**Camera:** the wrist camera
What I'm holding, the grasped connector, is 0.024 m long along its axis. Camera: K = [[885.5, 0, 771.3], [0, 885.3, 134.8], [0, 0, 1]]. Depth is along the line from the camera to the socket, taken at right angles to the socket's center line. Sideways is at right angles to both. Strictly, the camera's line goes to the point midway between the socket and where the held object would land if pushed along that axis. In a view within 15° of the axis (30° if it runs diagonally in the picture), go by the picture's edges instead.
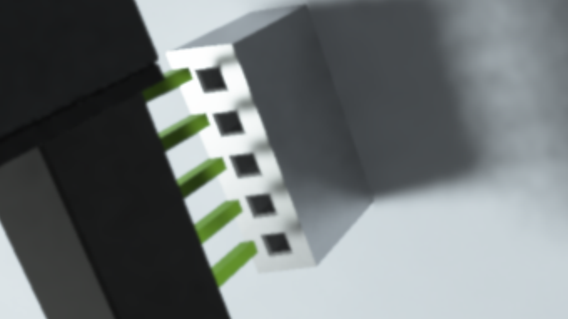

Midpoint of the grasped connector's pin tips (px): [218, 163]
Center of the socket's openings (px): [245, 165]
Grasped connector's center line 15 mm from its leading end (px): [129, 223]
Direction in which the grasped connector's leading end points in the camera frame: [-0.04, -0.34, 0.94]
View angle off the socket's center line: 38°
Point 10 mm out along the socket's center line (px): [192, 207]
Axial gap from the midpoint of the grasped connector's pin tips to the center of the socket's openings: 2.7 mm
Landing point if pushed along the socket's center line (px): [232, 153]
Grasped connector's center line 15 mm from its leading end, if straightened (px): [126, 231]

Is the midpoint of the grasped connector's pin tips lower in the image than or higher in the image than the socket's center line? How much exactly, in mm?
1.9 mm higher

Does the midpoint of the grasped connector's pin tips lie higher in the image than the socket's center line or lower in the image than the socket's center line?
Higher

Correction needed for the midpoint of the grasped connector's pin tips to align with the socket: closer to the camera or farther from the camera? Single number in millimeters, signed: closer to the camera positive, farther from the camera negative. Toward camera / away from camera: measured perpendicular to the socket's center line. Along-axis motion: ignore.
+0.1

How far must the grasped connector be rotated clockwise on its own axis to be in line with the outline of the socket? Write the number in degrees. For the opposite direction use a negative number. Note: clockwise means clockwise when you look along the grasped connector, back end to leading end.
0

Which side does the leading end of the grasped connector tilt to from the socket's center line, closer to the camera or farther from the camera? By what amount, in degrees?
3° farther

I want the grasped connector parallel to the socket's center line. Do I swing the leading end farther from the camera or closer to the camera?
Closer

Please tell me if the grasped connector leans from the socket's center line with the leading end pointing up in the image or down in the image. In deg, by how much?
2° down
